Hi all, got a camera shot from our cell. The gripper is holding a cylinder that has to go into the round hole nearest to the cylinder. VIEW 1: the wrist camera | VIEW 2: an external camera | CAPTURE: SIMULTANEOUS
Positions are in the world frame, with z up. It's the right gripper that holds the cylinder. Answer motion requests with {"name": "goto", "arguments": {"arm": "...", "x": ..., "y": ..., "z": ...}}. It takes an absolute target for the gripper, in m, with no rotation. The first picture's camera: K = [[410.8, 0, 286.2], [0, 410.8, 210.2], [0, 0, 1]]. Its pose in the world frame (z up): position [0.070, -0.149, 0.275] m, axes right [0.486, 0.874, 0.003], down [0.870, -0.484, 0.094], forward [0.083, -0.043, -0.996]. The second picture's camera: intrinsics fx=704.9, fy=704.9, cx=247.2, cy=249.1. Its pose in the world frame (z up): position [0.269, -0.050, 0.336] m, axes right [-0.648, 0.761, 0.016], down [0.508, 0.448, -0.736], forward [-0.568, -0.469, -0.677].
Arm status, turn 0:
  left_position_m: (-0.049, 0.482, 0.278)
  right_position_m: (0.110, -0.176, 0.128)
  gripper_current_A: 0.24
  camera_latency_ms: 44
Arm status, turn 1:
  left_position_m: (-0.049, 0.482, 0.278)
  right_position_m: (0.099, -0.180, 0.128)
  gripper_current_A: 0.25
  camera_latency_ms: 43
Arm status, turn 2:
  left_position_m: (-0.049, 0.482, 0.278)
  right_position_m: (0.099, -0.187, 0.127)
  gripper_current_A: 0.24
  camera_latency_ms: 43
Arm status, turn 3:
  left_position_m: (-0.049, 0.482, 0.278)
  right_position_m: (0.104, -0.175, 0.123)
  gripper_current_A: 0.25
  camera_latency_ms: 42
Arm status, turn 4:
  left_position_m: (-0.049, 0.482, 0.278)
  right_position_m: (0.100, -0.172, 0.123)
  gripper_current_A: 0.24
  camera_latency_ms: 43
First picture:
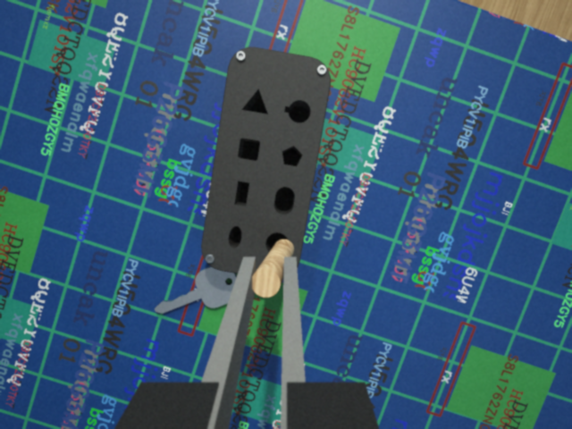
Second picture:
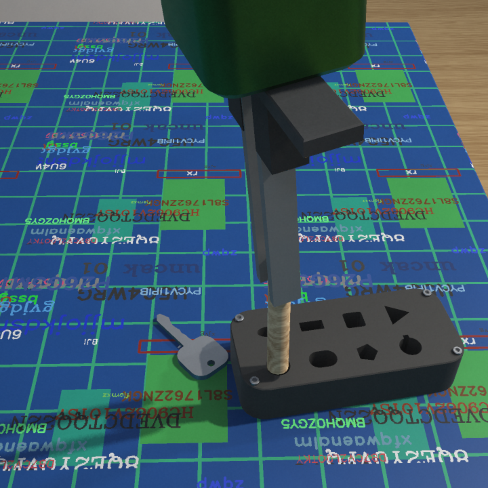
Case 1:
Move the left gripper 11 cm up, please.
{"name": "goto", "arguments": {"arm": "left", "x": -0.049, "y": 0.482, "z": 0.388}}
